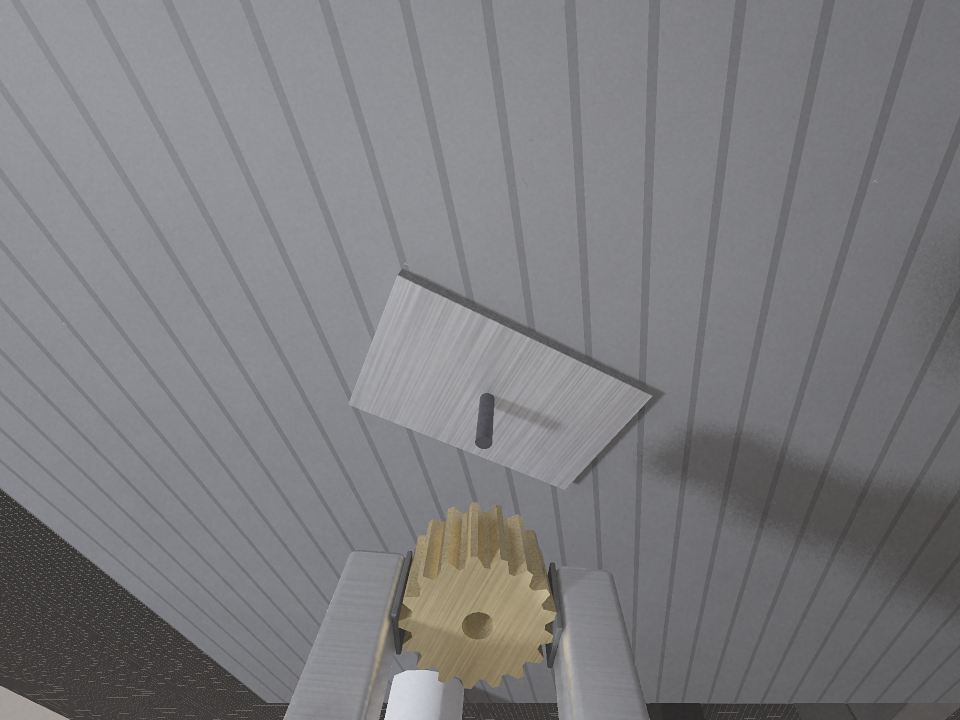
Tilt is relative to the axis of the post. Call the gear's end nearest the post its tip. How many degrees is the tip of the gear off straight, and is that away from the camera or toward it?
19.7°, away from the camera
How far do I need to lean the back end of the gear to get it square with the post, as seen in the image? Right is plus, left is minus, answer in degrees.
-3.0°
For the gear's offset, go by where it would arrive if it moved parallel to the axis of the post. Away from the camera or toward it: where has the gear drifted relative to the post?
Toward it
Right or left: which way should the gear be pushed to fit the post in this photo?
It should be pushed to the left.
